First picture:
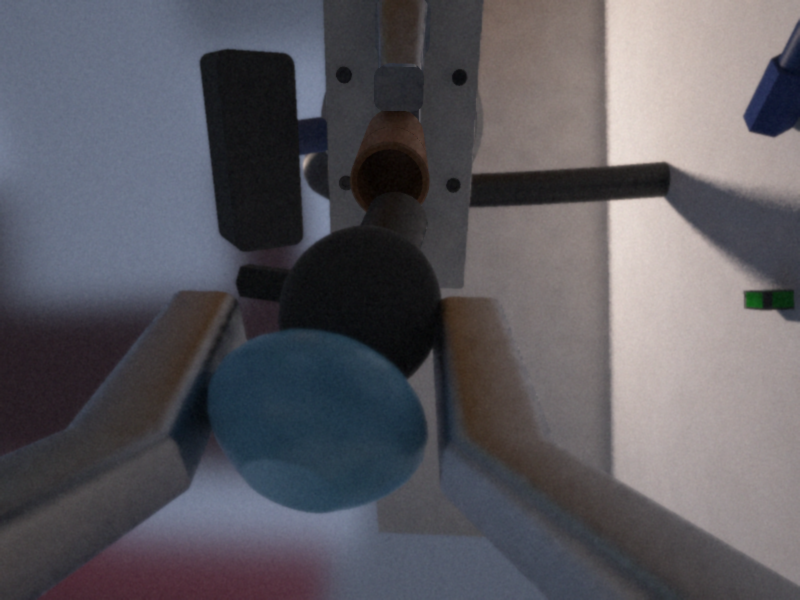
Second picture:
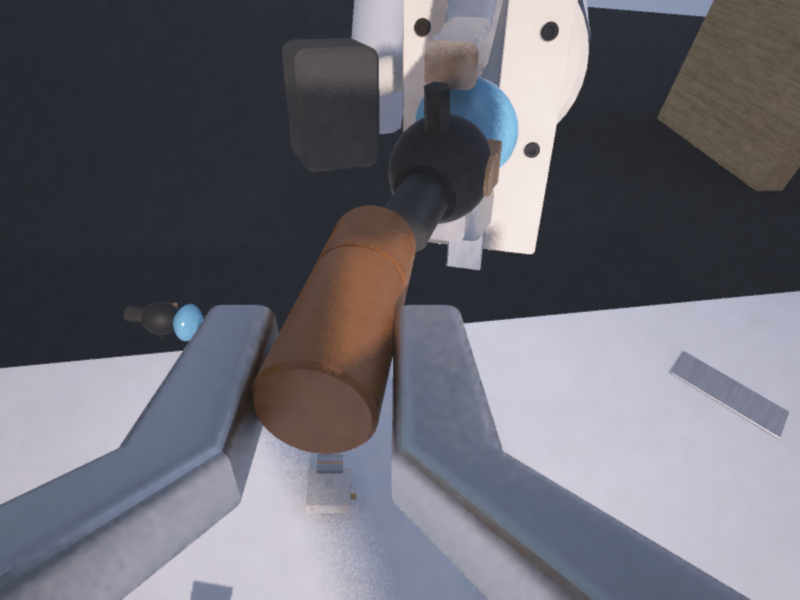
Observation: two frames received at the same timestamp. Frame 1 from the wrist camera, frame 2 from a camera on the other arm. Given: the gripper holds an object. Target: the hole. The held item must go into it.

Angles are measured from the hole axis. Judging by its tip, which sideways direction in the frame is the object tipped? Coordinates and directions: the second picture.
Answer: Left
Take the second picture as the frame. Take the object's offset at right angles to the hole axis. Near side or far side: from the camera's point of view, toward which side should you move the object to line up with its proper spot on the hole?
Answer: Near side
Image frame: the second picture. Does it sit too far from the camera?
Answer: Yes.
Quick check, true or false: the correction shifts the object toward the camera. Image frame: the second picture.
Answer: True
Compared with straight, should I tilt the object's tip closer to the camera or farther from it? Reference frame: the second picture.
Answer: Closer to the camera.
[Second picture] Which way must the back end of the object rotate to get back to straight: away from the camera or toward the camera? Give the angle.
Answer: Away from the camera, 15.5°
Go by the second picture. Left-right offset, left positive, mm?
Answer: -4.0 mm
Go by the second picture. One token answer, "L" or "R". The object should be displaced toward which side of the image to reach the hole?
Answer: L
